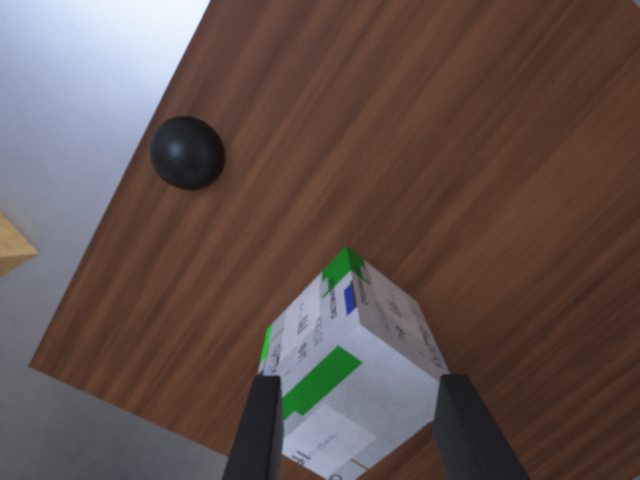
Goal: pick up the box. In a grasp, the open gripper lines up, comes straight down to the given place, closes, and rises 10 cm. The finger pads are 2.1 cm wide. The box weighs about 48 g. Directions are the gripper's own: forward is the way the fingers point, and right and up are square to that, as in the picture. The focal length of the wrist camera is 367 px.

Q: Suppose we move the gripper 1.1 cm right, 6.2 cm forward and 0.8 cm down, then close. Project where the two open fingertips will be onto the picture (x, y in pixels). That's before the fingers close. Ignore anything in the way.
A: [322, 303] and [416, 302]

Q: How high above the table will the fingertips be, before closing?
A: 2.7 cm

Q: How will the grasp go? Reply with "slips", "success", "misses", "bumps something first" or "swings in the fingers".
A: bumps something first
